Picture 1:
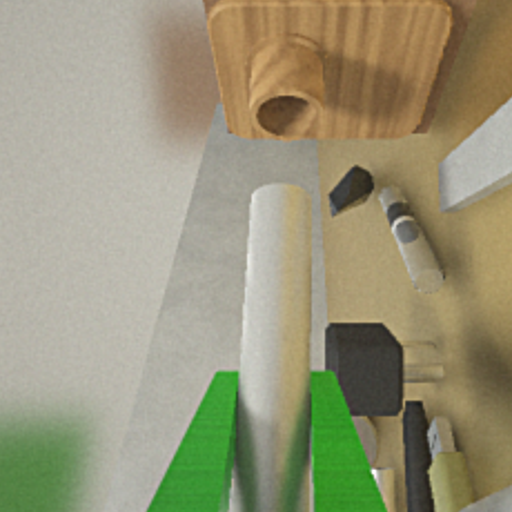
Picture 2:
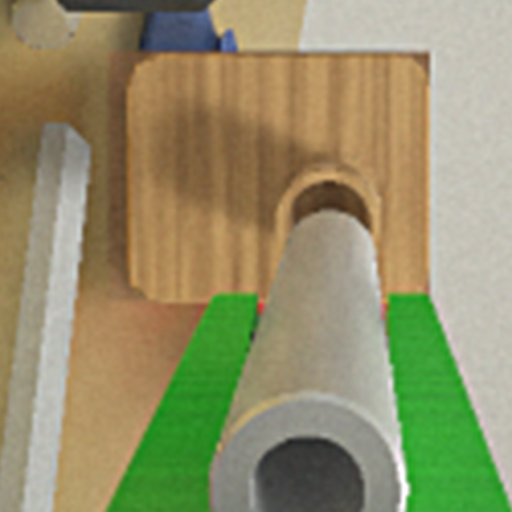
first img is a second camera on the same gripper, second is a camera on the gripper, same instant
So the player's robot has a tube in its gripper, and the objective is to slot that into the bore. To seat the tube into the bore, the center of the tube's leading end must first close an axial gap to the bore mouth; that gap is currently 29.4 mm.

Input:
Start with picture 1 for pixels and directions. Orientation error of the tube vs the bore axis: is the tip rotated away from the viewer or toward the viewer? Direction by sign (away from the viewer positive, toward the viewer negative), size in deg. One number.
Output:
0
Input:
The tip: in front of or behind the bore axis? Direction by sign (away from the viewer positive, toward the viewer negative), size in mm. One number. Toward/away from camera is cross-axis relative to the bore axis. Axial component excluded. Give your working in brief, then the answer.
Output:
Tip at (281, 200), bore at (286, 117)
Gap along the axis ≈ 29.4 mm
Pushed straight in, it lands at (282, 115)
Its miss has a component of 1.8 px toward the viewer
Scale that way ≈ 2.29 px/mm
Offset = 1.8 / 2.29 = 0.8 mm
Answer: -0.8
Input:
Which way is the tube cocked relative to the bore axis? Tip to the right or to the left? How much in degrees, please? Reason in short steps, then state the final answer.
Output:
Tip at (281, 200)
50 mm back along its center line: (274, 389)
If it were straight, that would be at (278, 389)
The difference has a component of 3.7 px to the left
At about 4.42 px/mm, that's 3.7 / 4.42 = 0.8 mm
Its tail end leans asin(0.8 / 50) = 1° that way, so its tip points to the right
Answer: 1° right
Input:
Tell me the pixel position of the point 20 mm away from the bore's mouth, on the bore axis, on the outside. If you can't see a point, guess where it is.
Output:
(286, 173)
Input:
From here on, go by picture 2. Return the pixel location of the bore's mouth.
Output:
(328, 223)
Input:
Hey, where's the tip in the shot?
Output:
(329, 256)
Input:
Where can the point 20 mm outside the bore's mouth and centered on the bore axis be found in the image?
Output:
(324, 241)
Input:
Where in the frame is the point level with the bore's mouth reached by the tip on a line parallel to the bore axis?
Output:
(334, 226)
